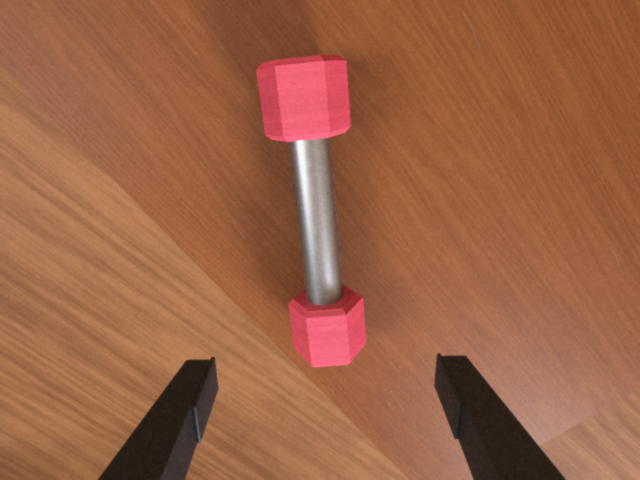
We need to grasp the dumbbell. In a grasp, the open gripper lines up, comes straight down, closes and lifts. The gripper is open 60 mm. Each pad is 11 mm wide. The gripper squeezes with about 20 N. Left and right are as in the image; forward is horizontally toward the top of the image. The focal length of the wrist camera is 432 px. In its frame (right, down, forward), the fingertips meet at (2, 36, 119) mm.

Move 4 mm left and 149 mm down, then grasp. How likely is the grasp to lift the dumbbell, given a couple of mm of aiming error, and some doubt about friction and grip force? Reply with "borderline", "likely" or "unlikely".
likely
